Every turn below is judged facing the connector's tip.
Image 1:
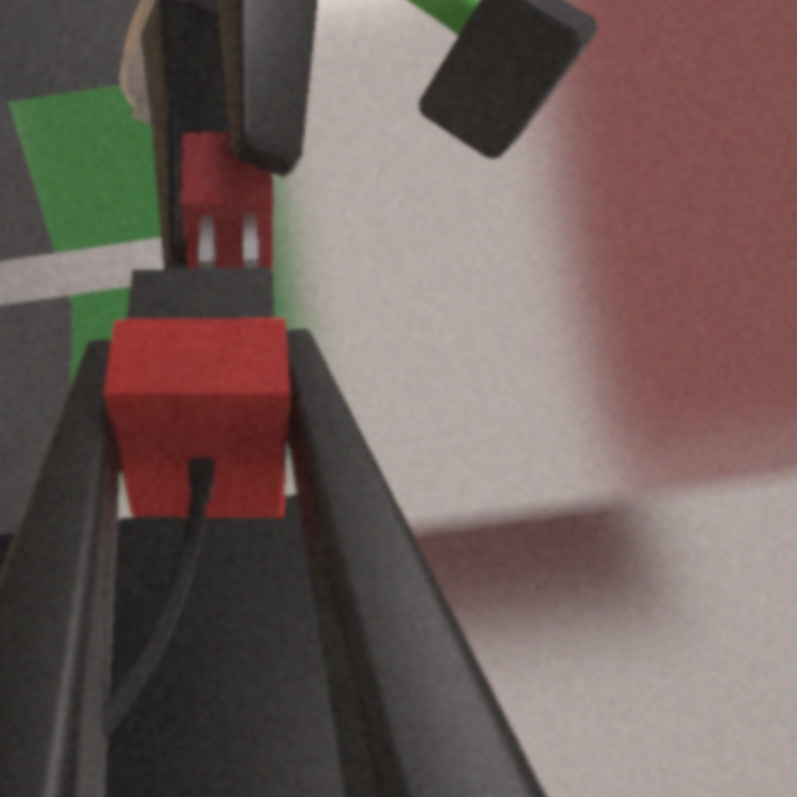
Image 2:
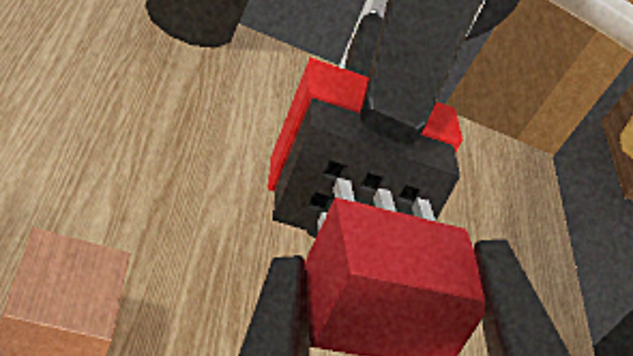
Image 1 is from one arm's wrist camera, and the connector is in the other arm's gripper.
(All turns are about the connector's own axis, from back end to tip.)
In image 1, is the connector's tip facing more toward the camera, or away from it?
toward
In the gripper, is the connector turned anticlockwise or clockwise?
anticlockwise
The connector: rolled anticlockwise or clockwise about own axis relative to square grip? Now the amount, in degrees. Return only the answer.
anticlockwise, 27°
